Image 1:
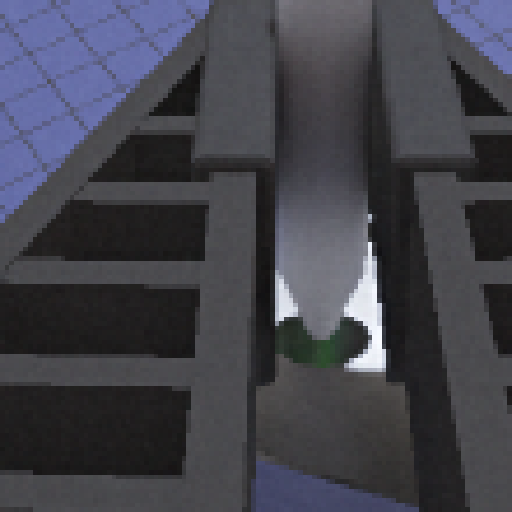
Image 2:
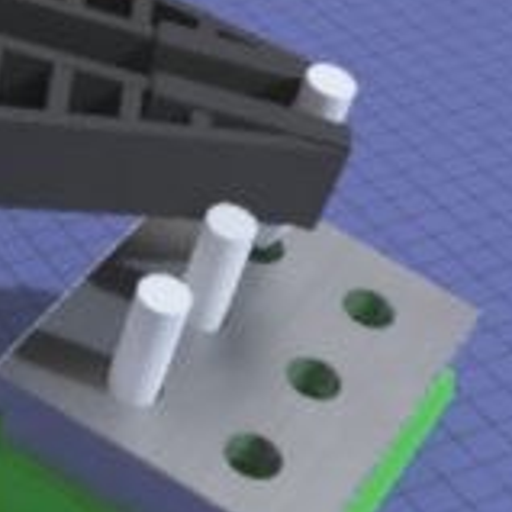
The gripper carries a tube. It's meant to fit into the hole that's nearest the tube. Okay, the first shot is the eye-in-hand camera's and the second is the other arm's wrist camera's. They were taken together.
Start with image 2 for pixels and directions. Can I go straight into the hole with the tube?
Yes. It's lined up and straight, so push it straight in.
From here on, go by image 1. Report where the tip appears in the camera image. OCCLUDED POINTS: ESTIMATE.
[320, 334]
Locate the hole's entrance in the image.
[320, 337]
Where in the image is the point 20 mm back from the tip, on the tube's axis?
[323, 153]
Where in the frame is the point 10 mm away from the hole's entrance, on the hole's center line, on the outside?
[323, 251]
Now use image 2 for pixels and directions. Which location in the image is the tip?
[260, 244]
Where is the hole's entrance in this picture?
[258, 244]
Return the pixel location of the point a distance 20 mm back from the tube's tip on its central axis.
[296, 161]
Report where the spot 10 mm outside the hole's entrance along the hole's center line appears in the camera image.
[274, 204]
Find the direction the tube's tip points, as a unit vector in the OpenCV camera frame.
[-0.28, 0.66, 0.70]
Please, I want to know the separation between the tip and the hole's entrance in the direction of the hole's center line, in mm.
0 mm
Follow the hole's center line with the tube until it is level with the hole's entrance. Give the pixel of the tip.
[259, 245]
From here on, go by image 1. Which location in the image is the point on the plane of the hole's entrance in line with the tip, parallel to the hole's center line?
[320, 336]
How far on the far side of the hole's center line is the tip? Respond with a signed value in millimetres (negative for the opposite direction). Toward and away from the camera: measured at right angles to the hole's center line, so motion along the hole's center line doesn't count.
0
